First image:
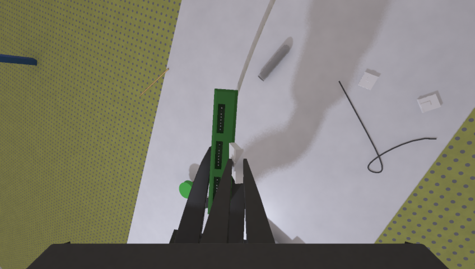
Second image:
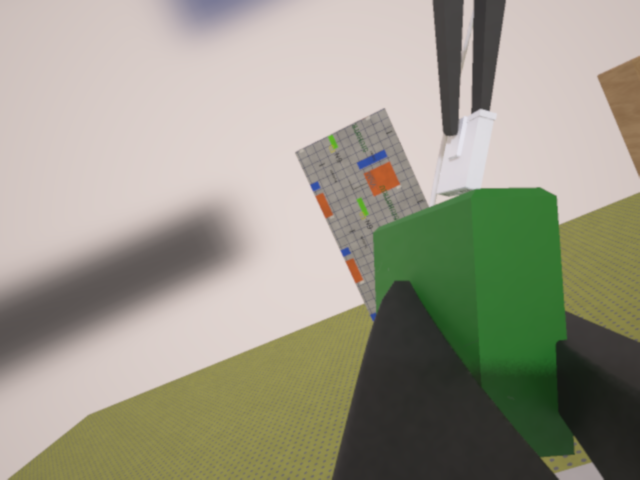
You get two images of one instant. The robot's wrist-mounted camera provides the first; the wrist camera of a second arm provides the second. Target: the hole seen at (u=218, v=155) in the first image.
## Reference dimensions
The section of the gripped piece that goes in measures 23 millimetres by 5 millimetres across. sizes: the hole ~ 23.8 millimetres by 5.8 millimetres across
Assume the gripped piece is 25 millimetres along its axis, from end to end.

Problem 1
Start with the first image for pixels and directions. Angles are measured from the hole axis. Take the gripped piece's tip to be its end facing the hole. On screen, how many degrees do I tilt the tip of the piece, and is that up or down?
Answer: 4°, down
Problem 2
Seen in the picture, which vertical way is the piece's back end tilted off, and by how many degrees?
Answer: Down, 4°
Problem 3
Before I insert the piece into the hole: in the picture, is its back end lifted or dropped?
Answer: Dropped
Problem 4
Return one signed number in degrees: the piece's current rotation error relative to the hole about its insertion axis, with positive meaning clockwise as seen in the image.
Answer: -4
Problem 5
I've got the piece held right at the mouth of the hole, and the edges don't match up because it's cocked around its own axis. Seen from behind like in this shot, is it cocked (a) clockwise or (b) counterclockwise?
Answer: b
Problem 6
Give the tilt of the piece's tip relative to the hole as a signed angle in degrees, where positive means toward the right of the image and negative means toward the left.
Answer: -13°
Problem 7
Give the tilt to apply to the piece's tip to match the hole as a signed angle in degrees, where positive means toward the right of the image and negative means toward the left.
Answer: +13°
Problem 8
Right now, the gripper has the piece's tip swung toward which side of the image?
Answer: Left
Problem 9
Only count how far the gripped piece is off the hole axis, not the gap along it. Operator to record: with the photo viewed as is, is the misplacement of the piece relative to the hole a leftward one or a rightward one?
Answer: Rightward
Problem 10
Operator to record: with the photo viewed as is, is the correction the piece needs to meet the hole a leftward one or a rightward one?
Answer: Leftward
